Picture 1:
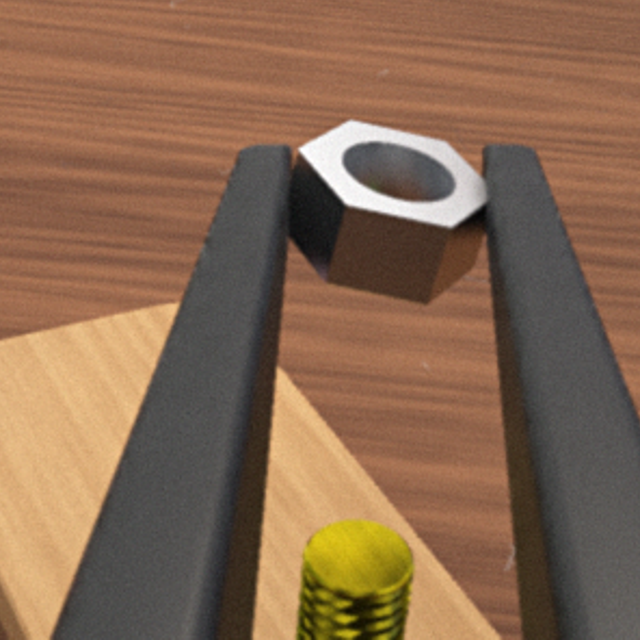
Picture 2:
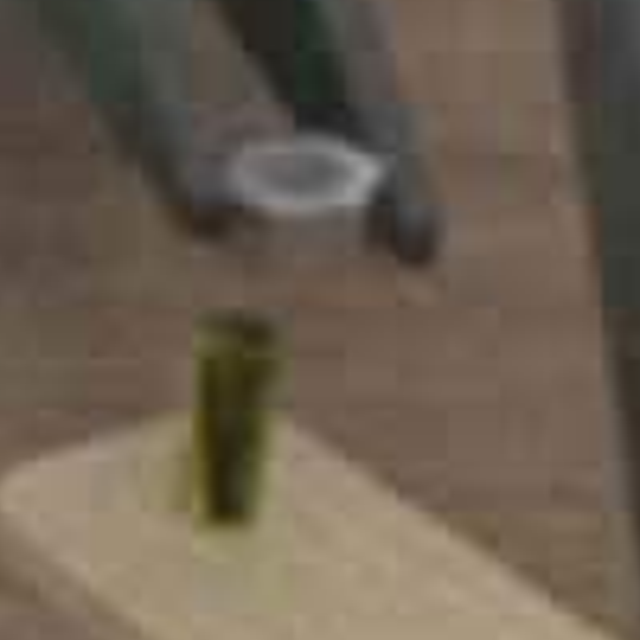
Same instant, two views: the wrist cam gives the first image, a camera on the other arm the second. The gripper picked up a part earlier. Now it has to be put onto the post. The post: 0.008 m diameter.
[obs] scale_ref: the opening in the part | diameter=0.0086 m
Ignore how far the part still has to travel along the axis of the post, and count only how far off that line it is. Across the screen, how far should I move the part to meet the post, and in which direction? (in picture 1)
1.3 mm to the right

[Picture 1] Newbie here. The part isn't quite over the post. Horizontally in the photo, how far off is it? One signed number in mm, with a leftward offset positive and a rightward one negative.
+1.3 mm

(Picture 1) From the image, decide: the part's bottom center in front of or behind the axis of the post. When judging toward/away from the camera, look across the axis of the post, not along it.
Behind
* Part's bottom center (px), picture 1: [376, 250]
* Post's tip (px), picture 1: [359, 554]
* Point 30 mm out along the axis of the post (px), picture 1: [403, 176]
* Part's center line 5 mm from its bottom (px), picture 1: [392, 192]
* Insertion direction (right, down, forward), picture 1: [-0.10, 0.90, 0.43]
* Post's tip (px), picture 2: [239, 333]
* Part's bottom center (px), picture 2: [301, 248]
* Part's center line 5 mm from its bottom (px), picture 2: [300, 194]
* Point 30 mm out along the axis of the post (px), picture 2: [281, 20]
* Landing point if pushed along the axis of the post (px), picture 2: [277, 418]
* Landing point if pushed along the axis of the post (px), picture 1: [357, 422]

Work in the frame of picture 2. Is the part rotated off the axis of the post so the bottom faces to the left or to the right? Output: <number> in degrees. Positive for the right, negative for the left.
8.1
